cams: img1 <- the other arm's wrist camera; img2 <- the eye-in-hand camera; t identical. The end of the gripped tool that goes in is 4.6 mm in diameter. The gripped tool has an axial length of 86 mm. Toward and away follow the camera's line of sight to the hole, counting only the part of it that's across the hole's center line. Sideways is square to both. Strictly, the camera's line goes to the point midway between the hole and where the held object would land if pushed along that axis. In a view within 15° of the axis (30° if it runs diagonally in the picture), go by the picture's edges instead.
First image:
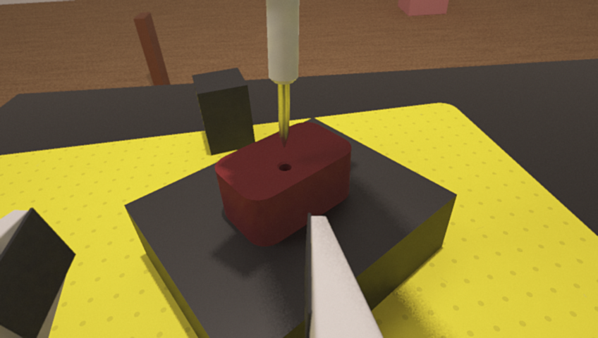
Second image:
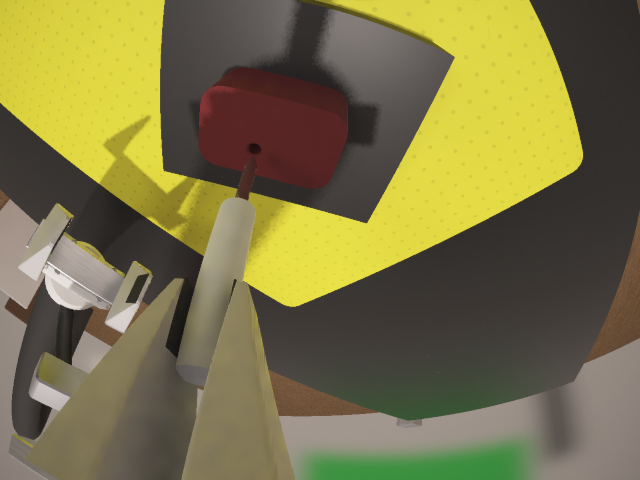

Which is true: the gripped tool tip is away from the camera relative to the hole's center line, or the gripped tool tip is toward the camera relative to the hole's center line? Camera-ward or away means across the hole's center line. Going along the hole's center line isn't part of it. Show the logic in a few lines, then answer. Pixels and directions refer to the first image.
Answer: The first image: tip at (284, 147), hole at (285, 165)
The second image: tip at (254, 156), hole at (254, 150)
Let g be the gap along the axis, d the offset away from the first image's camera, and s the offset to the right in the first image
s ≈ 0.3 mm
In the first image it looks 8.4 mm out along the axis: 0.8 g + 0.6 d = 8.4
In the second image it looks 2.4 mm out along the axis: 0.56 g - 0.77 d + 0.29 s = 2.4
Solving: g = 8.3 mm, d = 3.0 mm
Answer: away
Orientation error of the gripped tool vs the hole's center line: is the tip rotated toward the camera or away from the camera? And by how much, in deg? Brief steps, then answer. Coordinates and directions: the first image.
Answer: If it were straight, the gripped tool would be seen about 56° from end-on
It's seen about 60° from end-on
Its rear end leans 60 - 56 = 4° away from the camera, so its tip points toward the camera
Answer: toward, 4 deg
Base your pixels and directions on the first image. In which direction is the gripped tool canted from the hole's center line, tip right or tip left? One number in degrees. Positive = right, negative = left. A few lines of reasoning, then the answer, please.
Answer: Tip at (284, 147)
50 mm back along its center line: (283, 30)
If it were straight, that would be at (274, 33)
The difference has a component of 8.4 px right
At about 2.72 px/mm, that's 8.4 / 2.72 = 3.1 mm
Its rear end leans asin(3.1 / 50) = 4° that way, so its tip points left
Answer: -4
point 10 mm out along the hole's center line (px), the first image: (283, 147)
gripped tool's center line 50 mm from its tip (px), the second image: (226, 253)
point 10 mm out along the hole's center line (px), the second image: (247, 162)
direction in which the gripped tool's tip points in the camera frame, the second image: [0.01, -0.74, 0.67]
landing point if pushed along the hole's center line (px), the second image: (259, 146)
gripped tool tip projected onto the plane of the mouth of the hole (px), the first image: (285, 162)
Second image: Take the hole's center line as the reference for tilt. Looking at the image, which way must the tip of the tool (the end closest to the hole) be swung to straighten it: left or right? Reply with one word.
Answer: right
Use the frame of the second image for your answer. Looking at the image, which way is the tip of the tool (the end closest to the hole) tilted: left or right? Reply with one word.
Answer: left
